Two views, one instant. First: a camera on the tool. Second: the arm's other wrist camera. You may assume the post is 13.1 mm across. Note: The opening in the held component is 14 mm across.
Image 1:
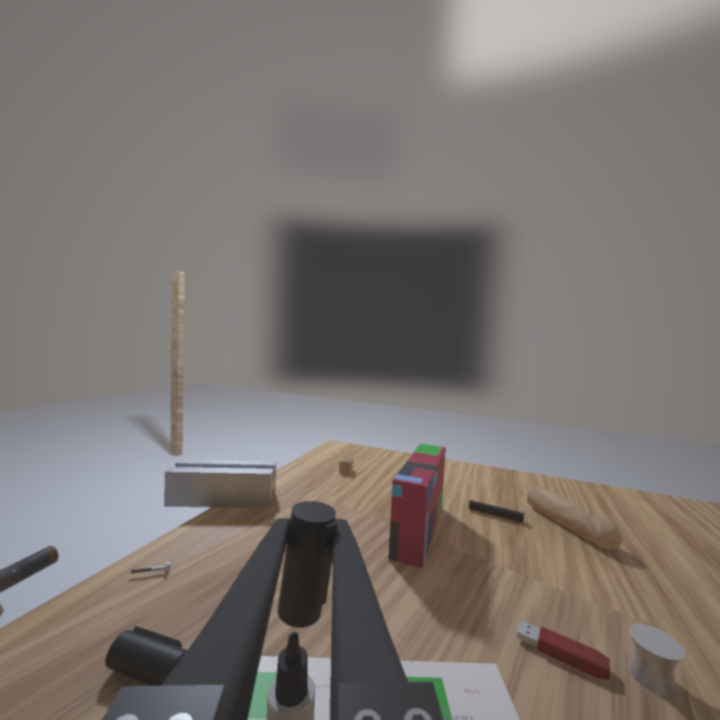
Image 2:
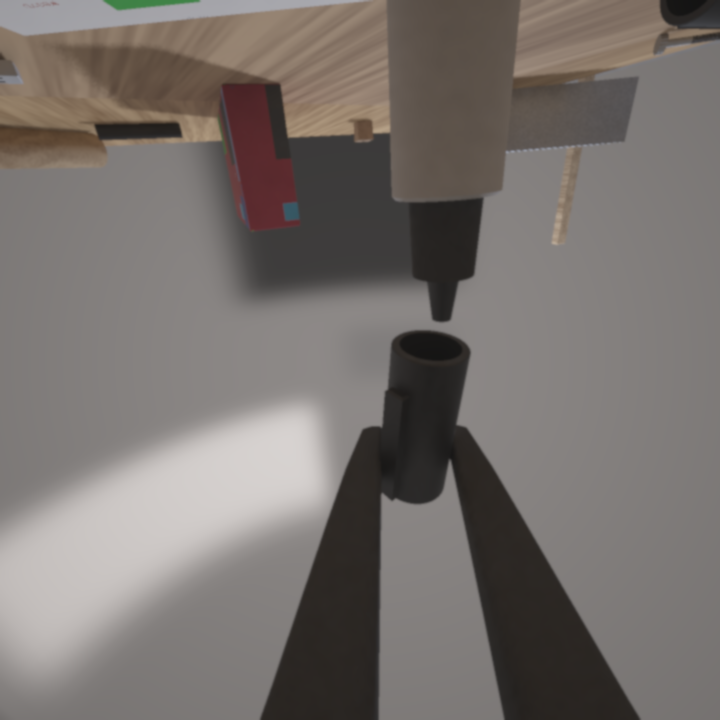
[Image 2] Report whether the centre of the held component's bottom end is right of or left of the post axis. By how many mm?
left, 2.1 mm
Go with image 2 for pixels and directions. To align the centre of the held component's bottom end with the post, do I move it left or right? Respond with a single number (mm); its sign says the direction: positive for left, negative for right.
-2.1
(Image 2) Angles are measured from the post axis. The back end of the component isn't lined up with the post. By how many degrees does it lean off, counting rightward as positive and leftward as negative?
-6.0°
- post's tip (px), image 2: [441, 318]
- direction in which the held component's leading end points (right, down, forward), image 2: [0.03, -0.87, -0.49]
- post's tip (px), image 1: [293, 635]
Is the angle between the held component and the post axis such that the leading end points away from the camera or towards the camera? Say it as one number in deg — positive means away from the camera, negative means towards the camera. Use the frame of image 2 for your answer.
-0.8
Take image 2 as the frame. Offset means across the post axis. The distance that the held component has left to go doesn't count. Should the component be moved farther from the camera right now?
No
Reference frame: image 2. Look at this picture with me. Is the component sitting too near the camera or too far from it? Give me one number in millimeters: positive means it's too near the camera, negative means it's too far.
-3.0 mm
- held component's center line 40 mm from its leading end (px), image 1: [313, 513]
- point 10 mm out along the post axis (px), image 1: [294, 611]
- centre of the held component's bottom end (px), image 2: [430, 345]
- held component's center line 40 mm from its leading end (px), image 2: [412, 474]
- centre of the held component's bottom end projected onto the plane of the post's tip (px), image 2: [431, 313]
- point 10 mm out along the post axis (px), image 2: [440, 361]
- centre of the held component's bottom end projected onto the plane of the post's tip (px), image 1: [298, 629]
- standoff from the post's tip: 7.5 mm
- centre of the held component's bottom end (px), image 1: [299, 611]
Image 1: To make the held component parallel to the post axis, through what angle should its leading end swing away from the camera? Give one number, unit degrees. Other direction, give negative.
1.0
